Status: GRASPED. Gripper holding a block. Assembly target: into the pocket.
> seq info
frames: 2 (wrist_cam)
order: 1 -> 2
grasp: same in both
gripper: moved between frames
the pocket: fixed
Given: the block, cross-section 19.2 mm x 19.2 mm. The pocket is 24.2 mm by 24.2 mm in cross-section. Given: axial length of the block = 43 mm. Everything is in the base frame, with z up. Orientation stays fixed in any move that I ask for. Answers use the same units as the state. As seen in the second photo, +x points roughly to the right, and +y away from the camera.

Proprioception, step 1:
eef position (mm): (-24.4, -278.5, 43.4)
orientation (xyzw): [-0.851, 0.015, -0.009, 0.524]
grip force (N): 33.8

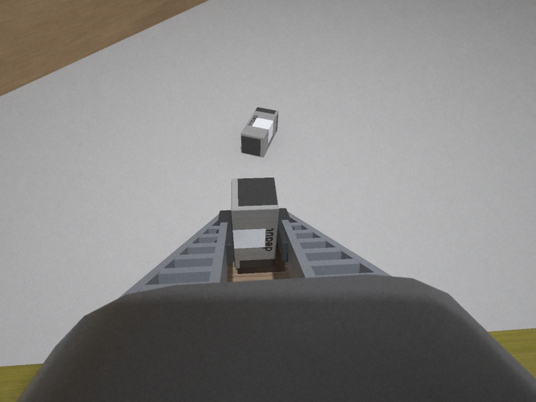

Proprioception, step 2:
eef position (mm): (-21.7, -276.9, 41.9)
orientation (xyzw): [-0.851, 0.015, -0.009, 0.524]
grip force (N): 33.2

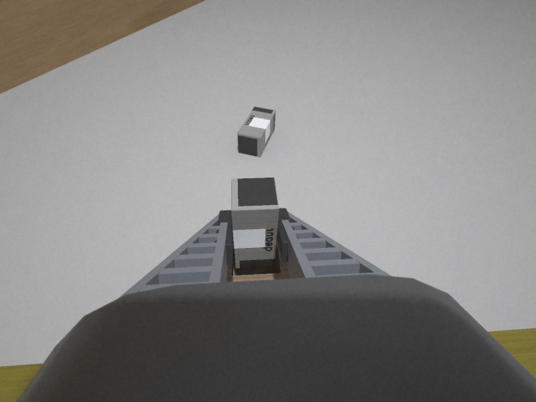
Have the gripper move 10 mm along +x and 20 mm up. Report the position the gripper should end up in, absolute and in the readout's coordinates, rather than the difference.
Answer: (-11.7, -276.9, 61.9)
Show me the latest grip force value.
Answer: 33.2 N
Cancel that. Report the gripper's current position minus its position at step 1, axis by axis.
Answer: (2.7, 1.6, -1.5)
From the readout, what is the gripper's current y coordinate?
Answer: -276.9 mm
